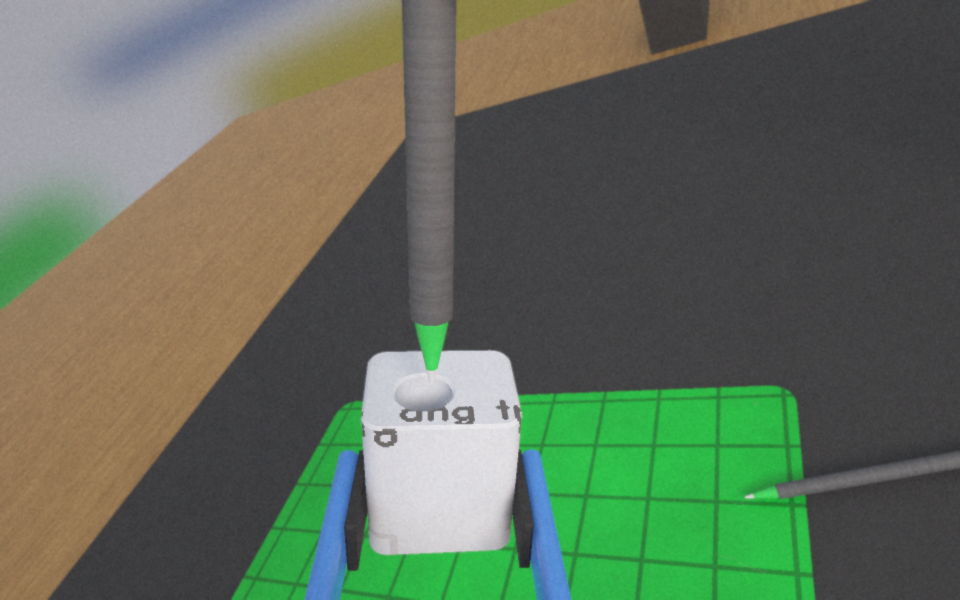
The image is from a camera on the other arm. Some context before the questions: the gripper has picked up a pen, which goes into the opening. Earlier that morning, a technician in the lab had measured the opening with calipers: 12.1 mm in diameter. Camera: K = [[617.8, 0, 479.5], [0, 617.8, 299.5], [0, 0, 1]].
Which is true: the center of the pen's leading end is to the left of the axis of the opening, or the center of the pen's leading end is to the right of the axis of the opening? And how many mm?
2 mm right

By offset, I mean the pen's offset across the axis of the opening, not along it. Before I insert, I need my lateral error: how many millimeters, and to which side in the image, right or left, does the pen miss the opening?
2 mm, right

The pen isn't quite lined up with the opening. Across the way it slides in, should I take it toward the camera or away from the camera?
away

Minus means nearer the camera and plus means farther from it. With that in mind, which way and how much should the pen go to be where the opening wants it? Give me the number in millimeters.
+6 mm

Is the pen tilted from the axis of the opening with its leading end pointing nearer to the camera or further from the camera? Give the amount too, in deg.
0.2° nearer

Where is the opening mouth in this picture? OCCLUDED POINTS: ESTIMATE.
(423, 391)

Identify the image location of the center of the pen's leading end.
(431, 384)

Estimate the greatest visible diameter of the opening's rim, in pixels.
57

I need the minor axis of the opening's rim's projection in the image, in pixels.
35

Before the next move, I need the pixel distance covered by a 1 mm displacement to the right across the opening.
4.8

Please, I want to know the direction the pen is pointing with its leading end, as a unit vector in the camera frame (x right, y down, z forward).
[-0.03, 0.88, 0.48]

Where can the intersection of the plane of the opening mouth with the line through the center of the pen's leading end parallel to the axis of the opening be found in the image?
(431, 408)

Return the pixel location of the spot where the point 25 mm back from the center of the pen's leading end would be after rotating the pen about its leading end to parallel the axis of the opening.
(432, 271)
